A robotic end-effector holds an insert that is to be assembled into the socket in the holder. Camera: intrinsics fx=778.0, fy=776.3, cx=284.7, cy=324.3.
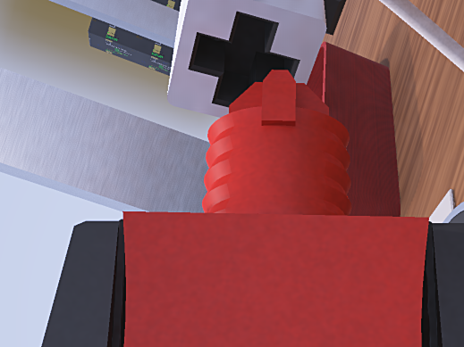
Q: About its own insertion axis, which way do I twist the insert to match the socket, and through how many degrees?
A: Clockwise, through 16 degrees.
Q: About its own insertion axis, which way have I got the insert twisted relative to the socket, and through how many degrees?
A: Counterclockwise, through 16 degrees.
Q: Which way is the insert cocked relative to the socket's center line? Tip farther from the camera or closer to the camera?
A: closer
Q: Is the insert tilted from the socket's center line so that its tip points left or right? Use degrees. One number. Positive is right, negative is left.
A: 1
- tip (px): (279, 88)
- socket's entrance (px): (243, 64)
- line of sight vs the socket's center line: 31°
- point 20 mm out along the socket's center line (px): (240, 151)
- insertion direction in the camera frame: [-0.02, -0.76, 0.65]
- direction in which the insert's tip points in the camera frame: [0.01, -0.88, 0.47]
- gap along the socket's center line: 6 mm
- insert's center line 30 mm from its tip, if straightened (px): (282, 239)
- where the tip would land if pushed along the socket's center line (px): (279, 64)
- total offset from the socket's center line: 5 mm
